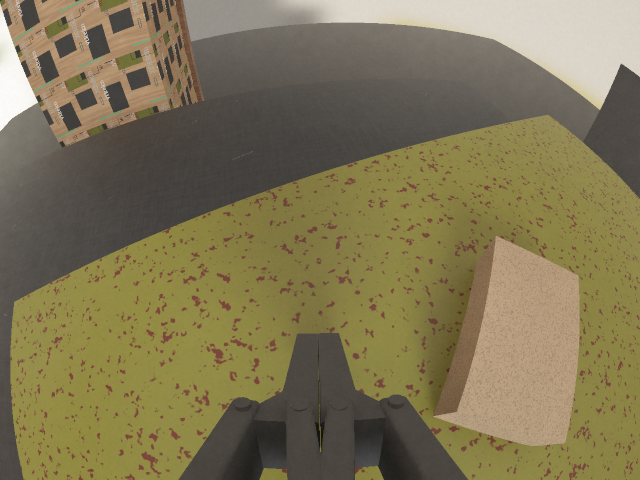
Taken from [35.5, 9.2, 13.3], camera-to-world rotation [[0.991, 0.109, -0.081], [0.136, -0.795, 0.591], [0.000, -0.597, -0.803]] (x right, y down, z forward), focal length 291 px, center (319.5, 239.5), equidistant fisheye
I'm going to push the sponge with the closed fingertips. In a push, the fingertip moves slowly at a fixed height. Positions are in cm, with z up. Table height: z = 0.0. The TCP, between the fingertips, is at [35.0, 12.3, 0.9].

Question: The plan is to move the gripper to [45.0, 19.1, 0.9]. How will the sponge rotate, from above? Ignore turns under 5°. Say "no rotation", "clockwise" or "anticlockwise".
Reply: clockwise

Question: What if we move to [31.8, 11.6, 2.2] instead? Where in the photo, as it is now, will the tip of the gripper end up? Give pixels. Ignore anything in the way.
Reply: [235, 350]
